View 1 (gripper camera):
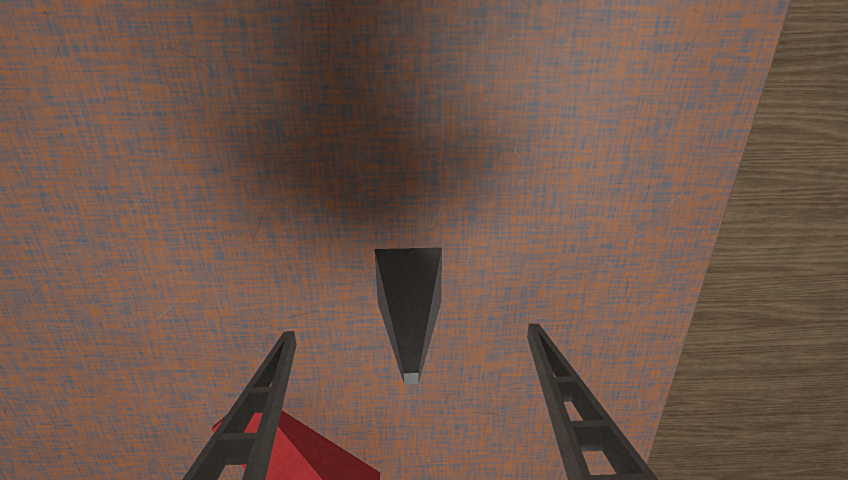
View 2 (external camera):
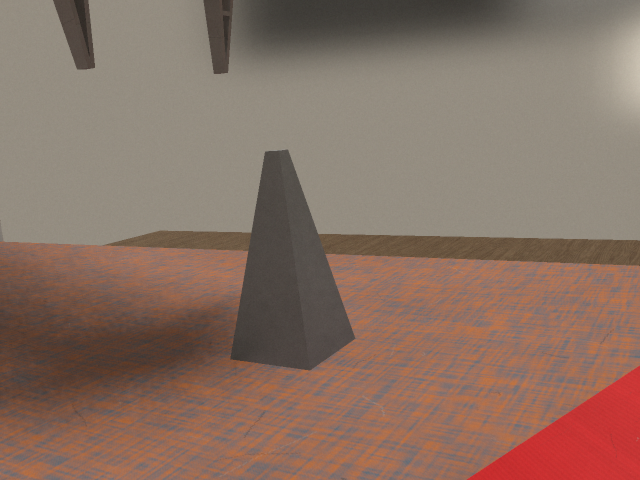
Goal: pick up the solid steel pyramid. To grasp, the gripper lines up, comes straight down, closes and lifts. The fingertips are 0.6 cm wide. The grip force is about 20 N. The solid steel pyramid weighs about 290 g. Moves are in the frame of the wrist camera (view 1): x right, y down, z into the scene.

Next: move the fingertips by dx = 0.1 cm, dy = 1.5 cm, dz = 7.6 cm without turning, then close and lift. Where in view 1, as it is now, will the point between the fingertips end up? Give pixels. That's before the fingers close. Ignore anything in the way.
(419, 337)

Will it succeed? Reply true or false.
true

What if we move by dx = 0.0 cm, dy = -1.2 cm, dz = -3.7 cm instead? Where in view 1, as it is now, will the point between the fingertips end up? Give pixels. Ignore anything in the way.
(409, 312)

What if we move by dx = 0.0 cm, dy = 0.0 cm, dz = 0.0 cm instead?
(412, 334)

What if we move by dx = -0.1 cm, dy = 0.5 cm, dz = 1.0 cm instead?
(409, 344)

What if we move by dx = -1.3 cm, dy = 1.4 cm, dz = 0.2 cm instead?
(369, 376)

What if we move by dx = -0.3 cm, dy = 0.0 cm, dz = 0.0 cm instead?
(402, 334)

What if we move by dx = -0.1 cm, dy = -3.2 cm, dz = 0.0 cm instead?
(409, 229)

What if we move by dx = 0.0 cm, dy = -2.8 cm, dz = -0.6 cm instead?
(411, 243)

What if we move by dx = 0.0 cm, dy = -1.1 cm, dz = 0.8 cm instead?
(412, 297)
